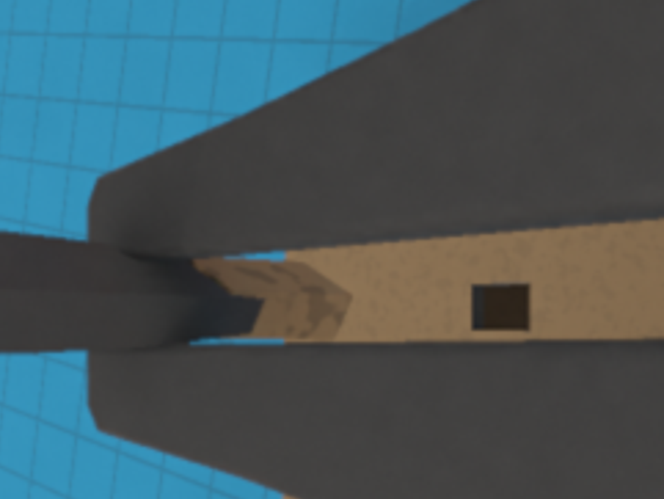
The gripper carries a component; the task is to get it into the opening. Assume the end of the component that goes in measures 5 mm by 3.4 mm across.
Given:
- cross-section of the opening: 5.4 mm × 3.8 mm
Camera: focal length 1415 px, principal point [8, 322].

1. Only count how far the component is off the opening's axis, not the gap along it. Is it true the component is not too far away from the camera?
Yes
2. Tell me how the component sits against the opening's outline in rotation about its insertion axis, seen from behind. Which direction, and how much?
Clockwise, 29 degrees
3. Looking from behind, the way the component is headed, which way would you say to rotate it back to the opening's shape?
Counterclockwise.
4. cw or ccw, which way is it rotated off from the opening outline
cw
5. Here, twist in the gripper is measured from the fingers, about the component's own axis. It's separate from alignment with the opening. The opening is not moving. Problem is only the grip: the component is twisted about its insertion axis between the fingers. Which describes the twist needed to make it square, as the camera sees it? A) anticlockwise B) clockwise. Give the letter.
A
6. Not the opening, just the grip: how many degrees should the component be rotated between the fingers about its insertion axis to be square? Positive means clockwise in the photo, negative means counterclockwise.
-30°
